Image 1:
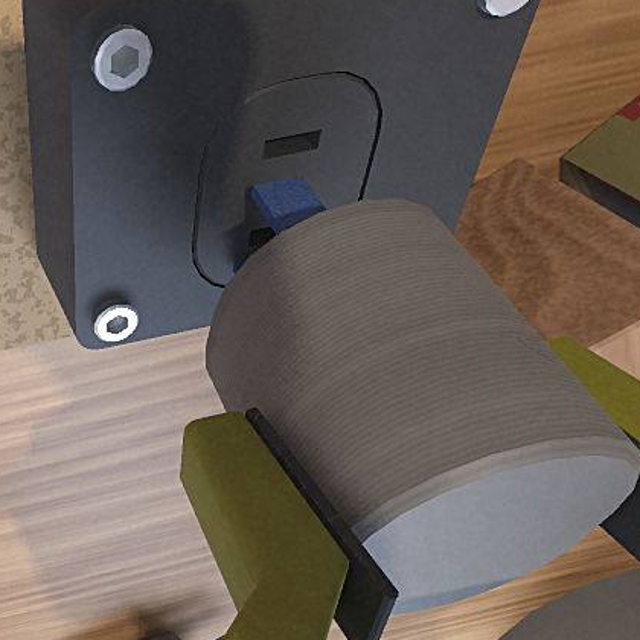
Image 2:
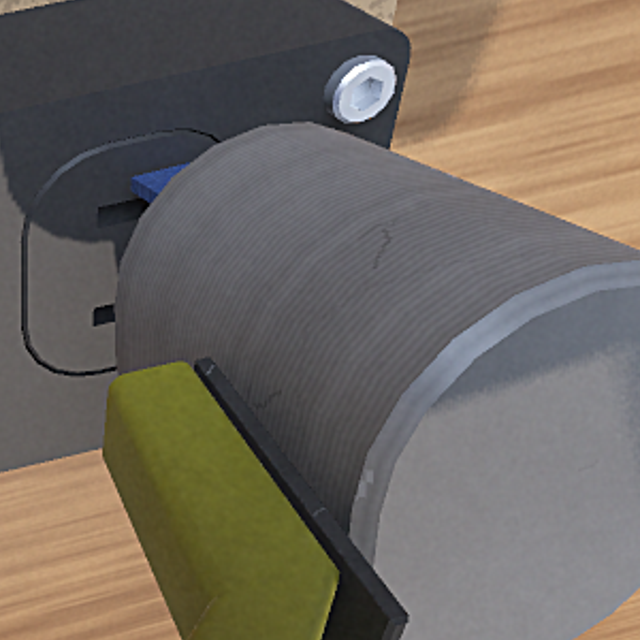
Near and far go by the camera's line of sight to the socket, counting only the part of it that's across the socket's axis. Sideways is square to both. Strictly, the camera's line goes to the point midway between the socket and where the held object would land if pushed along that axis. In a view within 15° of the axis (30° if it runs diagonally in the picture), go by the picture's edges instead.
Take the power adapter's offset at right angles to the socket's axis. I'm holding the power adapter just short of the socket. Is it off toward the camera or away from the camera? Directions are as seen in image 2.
It's off toward the camera.
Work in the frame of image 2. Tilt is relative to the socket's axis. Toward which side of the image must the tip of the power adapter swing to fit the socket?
Right
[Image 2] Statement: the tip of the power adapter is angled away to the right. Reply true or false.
false
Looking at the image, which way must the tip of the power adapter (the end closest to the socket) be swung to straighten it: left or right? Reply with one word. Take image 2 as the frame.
right
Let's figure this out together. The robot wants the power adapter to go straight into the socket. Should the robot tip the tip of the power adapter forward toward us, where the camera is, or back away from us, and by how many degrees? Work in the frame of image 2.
Forward toward us, 5.5 degrees.
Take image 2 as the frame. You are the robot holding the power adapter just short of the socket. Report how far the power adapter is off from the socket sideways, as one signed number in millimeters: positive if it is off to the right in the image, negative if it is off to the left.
+4.2 mm
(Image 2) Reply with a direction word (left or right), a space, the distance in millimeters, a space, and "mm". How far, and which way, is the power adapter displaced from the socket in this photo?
right 4.2 mm
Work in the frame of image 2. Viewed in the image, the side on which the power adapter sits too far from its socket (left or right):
Right
